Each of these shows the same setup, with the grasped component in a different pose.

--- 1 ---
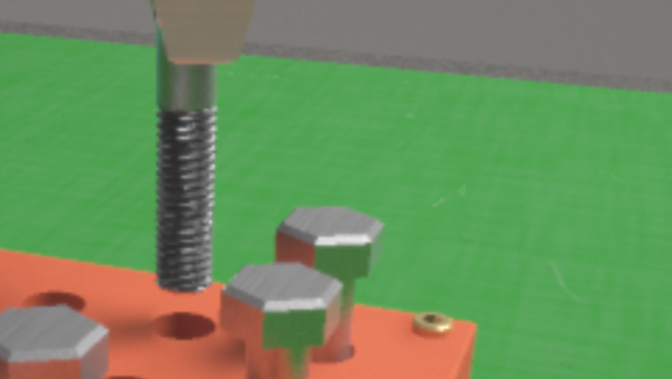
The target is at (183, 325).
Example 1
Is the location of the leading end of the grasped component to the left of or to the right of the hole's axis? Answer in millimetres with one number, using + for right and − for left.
0.0
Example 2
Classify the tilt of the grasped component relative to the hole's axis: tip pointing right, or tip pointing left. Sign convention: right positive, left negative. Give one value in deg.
0
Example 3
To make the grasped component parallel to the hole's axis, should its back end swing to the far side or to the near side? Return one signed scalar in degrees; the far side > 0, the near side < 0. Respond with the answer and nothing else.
0
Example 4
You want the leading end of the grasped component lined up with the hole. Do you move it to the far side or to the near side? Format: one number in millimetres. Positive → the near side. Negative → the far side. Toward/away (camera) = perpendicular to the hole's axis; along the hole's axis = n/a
0.0
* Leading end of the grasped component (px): (183, 284)
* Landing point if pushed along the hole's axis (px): (183, 325)

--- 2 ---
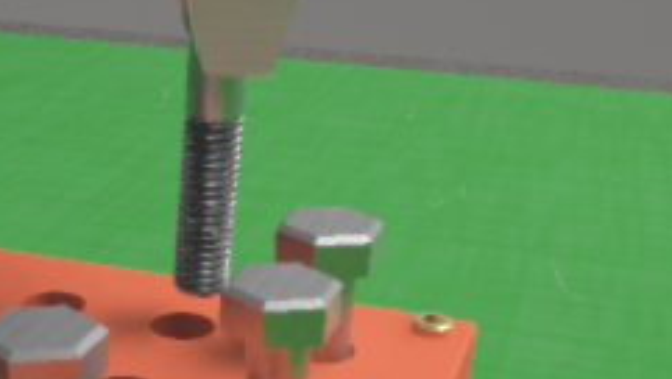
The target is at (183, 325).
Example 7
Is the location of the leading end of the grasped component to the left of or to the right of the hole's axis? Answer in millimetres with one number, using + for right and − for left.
2.3
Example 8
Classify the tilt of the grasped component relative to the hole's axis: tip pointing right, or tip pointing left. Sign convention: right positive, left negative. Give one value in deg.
-3
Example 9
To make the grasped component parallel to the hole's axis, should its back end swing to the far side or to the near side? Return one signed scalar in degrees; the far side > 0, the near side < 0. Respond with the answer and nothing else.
4
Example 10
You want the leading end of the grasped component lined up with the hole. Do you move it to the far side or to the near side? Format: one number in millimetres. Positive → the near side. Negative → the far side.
2.2
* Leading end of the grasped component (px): (200, 285)
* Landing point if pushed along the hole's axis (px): (199, 319)

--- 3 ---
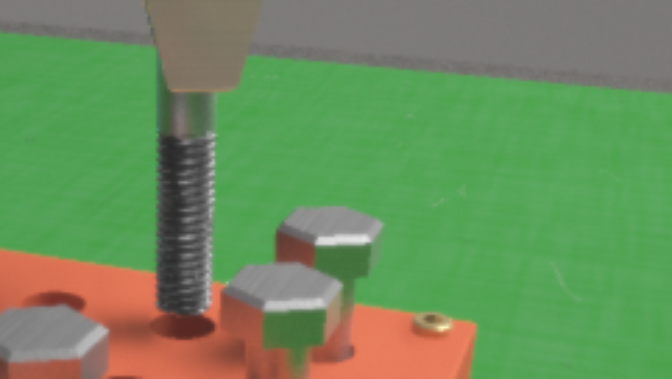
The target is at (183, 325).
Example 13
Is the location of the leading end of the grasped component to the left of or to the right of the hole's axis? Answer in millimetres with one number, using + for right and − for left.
0.0
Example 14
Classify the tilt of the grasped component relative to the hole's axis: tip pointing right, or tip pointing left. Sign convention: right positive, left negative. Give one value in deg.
0
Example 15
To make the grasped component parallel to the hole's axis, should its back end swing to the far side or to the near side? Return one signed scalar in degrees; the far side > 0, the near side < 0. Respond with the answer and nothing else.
0
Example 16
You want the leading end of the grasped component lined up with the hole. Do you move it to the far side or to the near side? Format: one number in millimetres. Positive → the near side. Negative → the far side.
0.0
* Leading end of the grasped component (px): (183, 306)
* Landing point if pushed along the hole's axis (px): (183, 325)

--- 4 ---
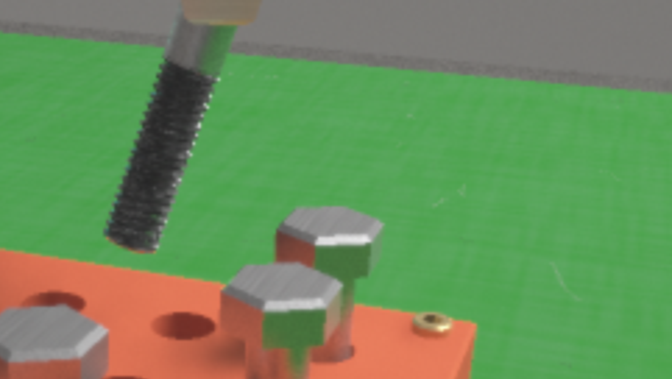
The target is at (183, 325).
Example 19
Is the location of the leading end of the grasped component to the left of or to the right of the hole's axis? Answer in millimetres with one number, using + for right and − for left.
-7.4
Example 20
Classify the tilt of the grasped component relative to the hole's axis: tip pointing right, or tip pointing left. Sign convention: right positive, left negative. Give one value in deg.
-19
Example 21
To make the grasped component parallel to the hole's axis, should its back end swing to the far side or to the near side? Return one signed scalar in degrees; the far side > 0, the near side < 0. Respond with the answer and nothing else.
-3
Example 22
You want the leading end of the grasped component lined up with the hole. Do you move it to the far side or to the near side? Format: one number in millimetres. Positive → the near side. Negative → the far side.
0.3
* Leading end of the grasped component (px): (129, 242)
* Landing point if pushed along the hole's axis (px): (130, 324)
